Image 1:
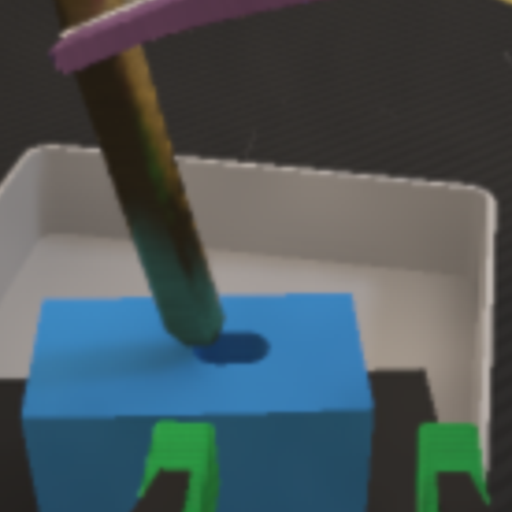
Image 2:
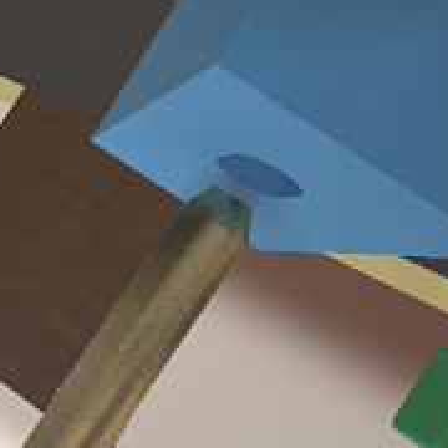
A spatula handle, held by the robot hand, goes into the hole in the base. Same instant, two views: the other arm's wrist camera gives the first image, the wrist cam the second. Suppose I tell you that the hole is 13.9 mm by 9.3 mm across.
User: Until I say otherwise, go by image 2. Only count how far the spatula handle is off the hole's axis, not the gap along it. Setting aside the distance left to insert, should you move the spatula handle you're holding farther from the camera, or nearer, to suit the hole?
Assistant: Nearer

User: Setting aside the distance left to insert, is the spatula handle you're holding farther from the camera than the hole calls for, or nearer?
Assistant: Farther

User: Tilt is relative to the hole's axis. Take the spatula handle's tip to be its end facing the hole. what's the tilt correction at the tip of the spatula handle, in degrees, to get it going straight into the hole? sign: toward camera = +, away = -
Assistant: -13°

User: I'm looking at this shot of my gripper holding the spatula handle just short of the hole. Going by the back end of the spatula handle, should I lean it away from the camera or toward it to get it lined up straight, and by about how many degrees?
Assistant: Toward the camera, 13°

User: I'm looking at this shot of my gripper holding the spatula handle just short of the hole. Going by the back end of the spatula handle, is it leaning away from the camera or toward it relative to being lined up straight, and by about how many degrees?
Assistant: Away from the camera, 13°

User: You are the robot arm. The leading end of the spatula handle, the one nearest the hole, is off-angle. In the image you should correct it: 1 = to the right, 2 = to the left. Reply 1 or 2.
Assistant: 2

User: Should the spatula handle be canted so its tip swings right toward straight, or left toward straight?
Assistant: Left

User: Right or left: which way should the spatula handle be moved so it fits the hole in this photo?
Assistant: right
